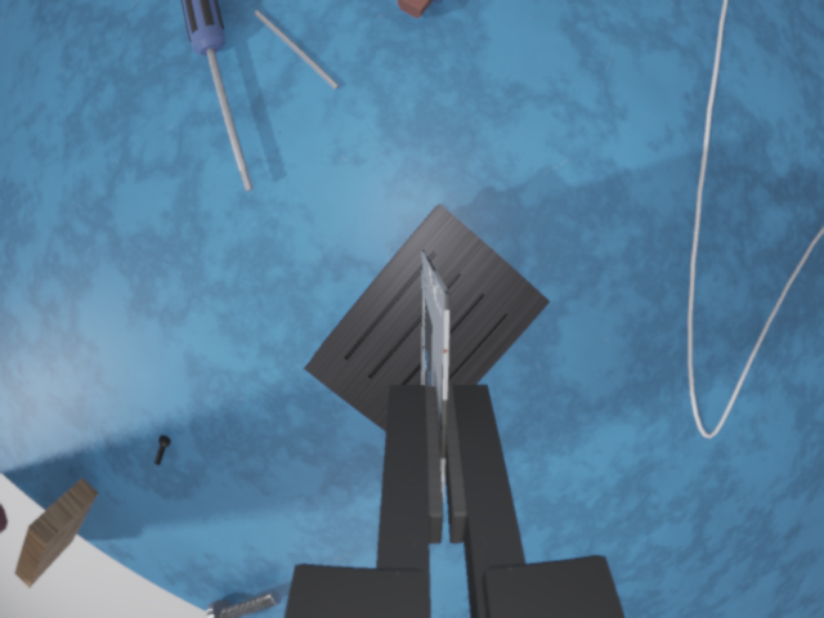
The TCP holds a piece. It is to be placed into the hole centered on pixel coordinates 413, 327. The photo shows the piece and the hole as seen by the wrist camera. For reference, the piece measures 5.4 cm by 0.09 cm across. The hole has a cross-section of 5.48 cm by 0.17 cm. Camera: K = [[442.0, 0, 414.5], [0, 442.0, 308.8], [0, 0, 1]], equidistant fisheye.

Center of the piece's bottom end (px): [422, 321]
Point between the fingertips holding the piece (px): [438, 400]
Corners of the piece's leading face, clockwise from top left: [421, 253], [424, 253], [423, 384], [421, 384]
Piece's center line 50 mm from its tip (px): [431, 367]
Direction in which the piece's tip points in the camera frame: [-0.03, -0.22, 0.97]
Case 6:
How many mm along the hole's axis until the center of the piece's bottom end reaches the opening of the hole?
Hard to tell from nearly end-on: probably 0 to 8 mm. A side view would help.
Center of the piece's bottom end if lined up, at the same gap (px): [413, 329]
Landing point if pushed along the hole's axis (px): [422, 319]
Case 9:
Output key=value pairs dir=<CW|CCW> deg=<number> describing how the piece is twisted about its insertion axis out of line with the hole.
dir=CCW deg=40
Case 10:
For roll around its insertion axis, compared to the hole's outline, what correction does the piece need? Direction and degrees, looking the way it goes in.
Clockwise 40°
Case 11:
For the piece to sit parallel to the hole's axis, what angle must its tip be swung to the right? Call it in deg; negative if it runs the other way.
2
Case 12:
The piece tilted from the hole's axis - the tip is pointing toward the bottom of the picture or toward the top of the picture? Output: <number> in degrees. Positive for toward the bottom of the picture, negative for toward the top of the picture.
-2
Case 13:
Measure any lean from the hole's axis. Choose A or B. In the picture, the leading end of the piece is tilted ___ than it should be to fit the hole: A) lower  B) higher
B
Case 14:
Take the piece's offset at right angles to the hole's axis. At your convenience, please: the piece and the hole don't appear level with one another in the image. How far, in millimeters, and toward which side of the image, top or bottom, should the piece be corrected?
Toward the bottom, 3.2 mm
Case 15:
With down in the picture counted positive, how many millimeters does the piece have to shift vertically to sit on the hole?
3.2 mm
